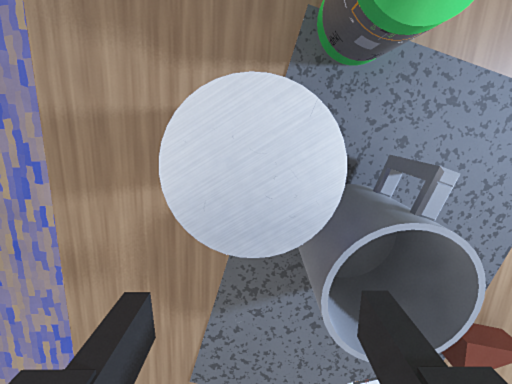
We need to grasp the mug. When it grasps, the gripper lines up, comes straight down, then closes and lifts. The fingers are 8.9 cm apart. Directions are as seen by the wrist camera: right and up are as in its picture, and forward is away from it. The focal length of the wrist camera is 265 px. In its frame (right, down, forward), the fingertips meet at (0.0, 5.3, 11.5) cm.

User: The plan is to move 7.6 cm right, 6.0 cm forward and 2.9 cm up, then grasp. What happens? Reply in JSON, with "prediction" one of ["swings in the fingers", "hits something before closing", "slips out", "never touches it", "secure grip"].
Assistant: {"prediction": "secure grip"}

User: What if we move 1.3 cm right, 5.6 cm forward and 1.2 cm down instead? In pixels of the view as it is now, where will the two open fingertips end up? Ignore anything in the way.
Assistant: (208, 292) and (346, 291)

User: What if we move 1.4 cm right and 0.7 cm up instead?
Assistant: (185, 298) and (390, 297)

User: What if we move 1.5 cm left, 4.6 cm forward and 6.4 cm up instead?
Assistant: (157, 174) and (304, 173)

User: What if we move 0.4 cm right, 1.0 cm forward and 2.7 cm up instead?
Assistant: (169, 248) and (358, 247)

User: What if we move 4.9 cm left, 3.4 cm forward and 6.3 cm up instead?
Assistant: (89, 173) and (249, 172)

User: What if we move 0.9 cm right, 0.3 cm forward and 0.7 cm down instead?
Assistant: (176, 328) and (376, 327)

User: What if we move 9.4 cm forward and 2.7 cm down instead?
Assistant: (199, 293) and (312, 293)
